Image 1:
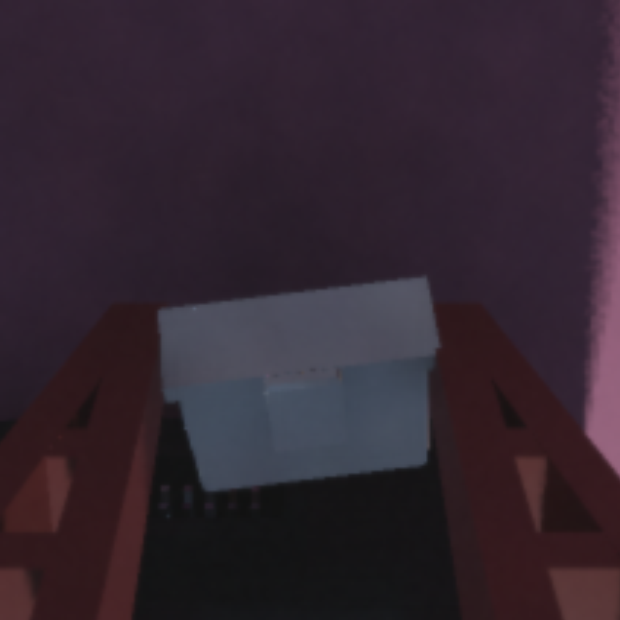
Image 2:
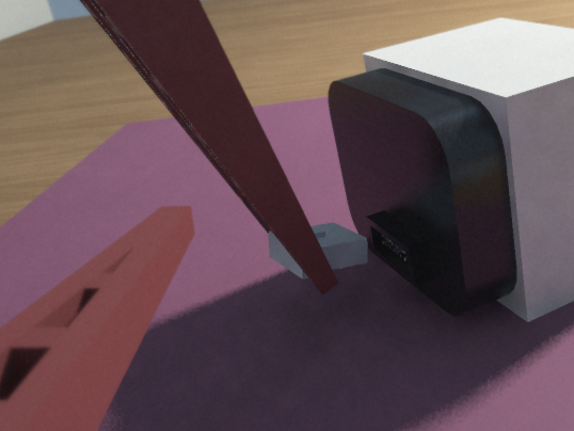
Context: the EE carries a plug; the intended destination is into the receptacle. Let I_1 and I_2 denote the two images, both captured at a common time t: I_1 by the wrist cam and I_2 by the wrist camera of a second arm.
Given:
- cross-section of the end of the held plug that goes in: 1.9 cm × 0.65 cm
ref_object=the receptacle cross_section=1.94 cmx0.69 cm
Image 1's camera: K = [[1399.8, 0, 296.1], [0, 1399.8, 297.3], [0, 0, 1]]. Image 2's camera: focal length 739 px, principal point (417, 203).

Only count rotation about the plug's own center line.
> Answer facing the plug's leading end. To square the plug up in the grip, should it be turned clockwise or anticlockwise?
anticlockwise
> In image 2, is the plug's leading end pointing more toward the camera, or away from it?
away
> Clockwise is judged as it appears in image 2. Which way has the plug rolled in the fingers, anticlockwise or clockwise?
anticlockwise
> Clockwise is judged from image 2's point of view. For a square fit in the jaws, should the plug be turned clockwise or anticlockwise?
clockwise
